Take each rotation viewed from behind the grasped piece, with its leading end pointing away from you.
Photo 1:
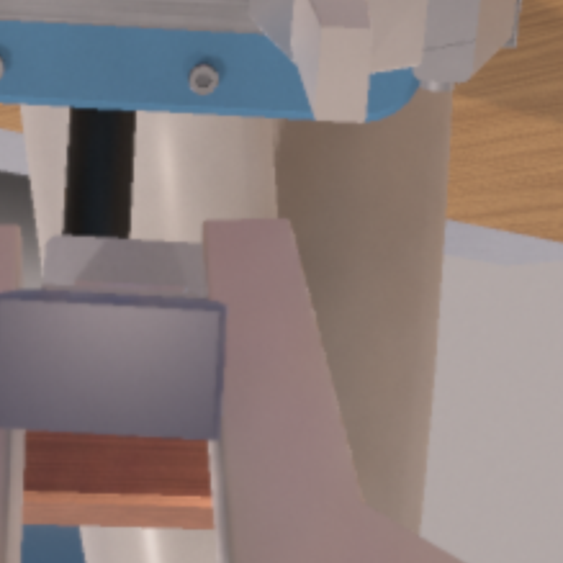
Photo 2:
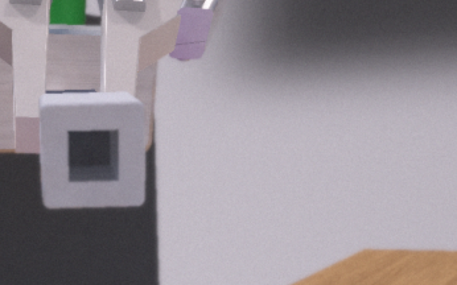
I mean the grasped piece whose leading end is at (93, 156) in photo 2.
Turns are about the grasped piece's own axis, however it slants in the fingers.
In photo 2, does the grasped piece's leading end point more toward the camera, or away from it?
toward

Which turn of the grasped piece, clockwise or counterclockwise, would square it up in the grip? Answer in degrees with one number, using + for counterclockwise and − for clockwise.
5

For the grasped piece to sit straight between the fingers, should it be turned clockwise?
no
